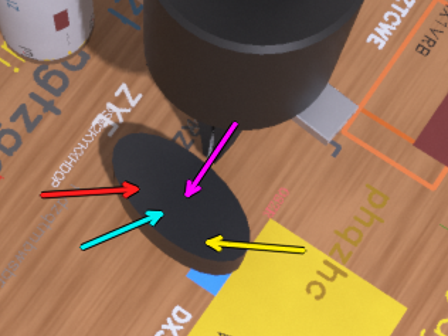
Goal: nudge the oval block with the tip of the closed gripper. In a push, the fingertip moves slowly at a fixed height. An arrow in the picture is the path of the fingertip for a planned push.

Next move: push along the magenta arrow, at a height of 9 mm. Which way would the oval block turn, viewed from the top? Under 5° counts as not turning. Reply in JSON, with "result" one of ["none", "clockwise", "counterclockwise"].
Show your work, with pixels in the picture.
The push goes from (235, 123) to (187, 194).
In the picture, it goes mostly down.
The center of mass is at (179, 204).
The push's line passes through the center of mass.
Pushing down, through the center of mass, slides it with almost no turn.
Answer: {"result": "none"}
